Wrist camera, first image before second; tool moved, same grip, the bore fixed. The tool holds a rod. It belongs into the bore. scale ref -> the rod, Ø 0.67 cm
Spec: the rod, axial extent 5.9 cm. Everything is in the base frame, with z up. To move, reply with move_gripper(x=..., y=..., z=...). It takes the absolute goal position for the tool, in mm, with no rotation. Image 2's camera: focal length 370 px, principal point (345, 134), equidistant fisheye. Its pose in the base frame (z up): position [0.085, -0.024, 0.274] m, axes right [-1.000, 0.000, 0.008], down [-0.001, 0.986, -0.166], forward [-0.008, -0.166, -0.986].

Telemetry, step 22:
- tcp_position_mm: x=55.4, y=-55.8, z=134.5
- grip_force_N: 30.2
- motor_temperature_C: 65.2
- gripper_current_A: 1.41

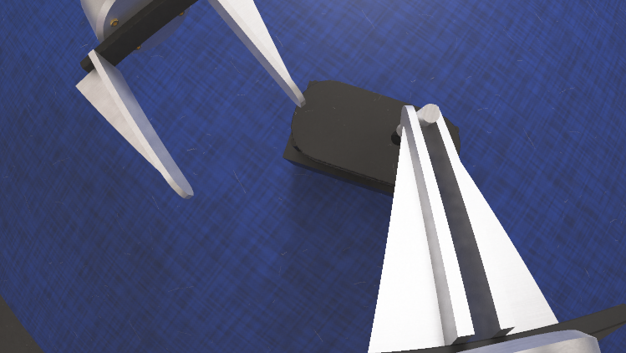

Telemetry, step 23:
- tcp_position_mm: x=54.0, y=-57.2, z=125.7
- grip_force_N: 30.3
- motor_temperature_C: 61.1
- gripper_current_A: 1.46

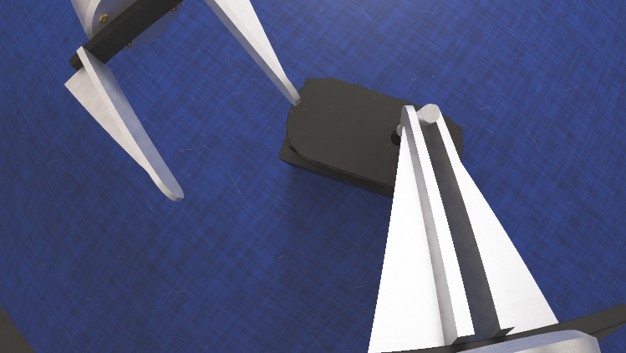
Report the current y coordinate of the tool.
-57.2 mm
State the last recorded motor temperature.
61.1 C
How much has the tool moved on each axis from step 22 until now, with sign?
x=-1.4, y=-1.4, z=-8.8
